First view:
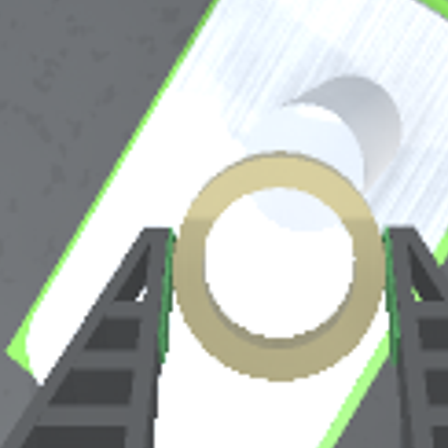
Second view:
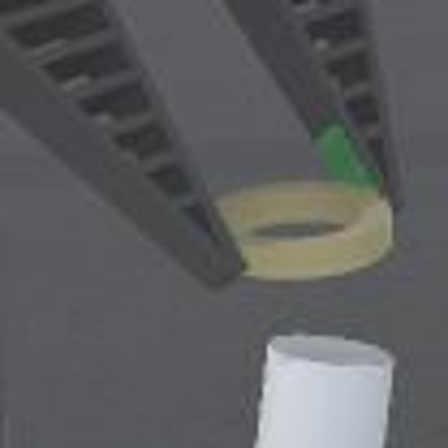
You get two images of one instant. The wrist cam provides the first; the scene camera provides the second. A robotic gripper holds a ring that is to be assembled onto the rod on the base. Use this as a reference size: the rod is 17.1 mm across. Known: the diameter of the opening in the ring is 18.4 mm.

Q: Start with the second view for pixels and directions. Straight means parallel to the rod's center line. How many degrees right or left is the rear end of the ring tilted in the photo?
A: 10° left.

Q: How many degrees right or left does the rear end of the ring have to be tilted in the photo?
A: 10° right.

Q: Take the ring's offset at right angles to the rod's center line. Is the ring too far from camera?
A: Yes

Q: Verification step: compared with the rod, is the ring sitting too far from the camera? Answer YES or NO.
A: YES

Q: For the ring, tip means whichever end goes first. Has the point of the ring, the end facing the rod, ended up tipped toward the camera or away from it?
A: Away from it

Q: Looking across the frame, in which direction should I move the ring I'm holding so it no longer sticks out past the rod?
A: To the right.

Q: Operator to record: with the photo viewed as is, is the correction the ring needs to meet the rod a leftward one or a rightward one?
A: Rightward
